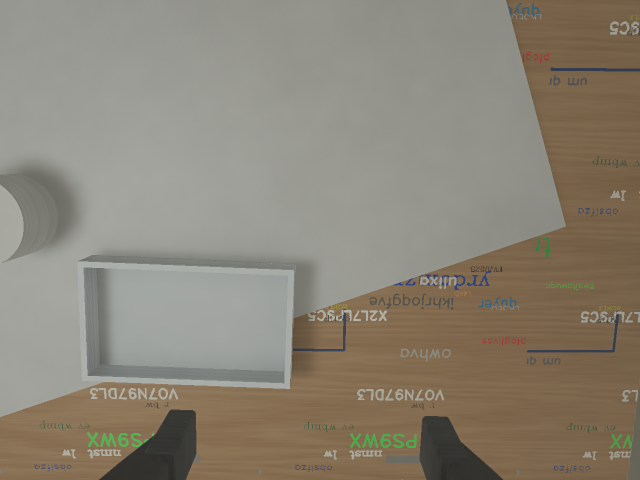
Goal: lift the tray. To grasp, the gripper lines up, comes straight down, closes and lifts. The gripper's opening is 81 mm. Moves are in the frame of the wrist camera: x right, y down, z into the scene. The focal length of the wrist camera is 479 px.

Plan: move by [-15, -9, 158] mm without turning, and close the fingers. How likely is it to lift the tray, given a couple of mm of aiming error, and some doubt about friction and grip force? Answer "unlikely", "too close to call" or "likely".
too close to call
